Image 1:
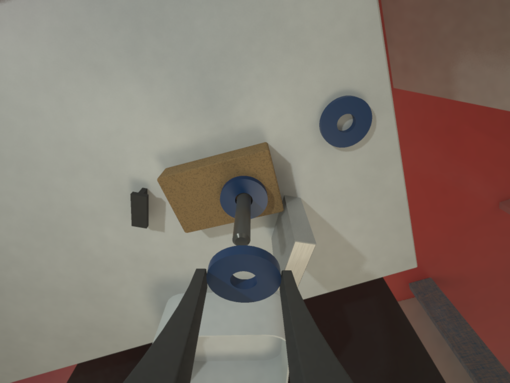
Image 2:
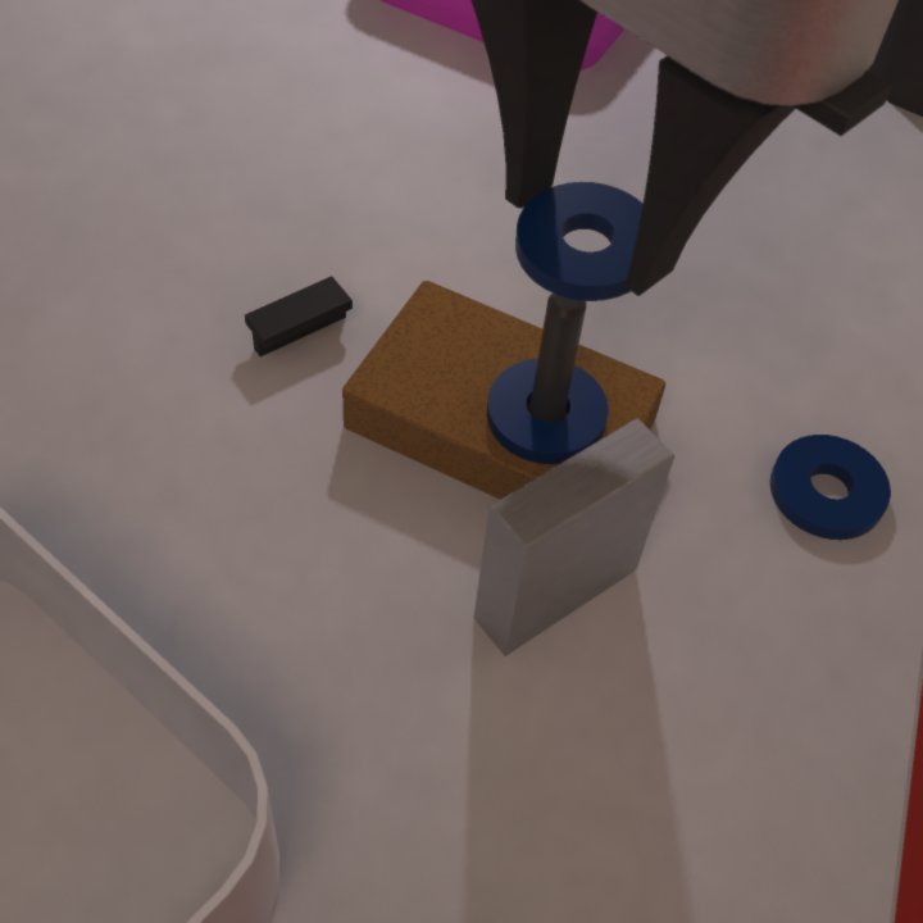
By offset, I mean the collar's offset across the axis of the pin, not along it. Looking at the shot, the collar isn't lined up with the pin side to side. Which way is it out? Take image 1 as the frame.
Right
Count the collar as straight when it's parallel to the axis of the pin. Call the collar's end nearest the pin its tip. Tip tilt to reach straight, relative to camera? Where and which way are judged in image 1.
3° away from the camera.
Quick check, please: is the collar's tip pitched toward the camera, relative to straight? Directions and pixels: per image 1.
Yes
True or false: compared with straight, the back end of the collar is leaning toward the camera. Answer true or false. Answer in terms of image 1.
false
